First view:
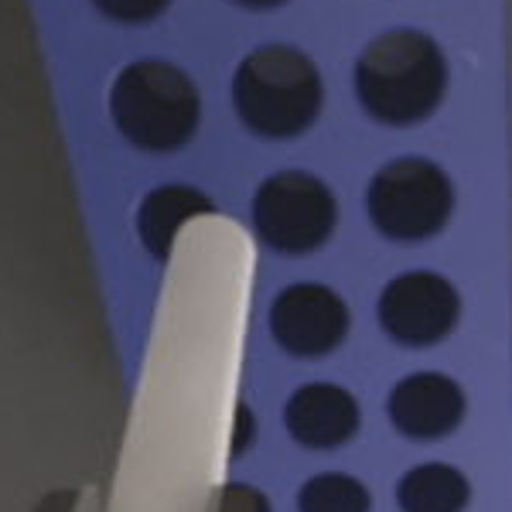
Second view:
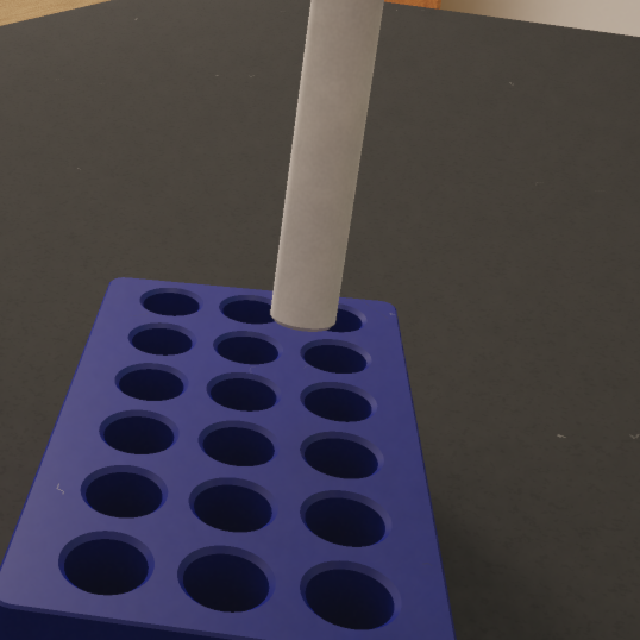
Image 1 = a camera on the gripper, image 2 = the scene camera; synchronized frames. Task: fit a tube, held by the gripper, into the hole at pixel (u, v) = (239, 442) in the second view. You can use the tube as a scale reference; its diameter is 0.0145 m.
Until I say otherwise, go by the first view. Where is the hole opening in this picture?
[291, 214]
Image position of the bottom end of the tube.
[214, 248]
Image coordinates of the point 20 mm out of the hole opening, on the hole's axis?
[288, 248]
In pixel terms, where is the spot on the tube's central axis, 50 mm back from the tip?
[182, 414]
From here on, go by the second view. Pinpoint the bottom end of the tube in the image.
[302, 321]
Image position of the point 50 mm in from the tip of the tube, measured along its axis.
[333, 98]
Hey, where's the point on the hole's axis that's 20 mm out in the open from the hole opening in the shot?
[245, 373]
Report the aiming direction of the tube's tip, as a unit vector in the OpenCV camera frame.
[-0.07, 0.95, 0.31]
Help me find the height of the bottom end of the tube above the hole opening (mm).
40.2 mm
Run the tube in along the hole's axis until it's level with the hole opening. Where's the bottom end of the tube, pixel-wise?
[284, 468]
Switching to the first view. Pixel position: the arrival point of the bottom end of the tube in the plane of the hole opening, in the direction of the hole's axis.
[231, 178]
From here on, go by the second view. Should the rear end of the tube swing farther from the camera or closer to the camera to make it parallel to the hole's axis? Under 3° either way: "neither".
Closer
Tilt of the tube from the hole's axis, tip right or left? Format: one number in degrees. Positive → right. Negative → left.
-1
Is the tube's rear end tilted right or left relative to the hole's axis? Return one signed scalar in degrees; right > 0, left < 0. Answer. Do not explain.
1
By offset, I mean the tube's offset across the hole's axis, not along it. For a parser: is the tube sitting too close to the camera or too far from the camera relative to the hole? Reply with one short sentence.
It is too close to the camera.
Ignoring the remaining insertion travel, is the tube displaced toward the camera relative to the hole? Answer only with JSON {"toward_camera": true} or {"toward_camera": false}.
{"toward_camera": true}
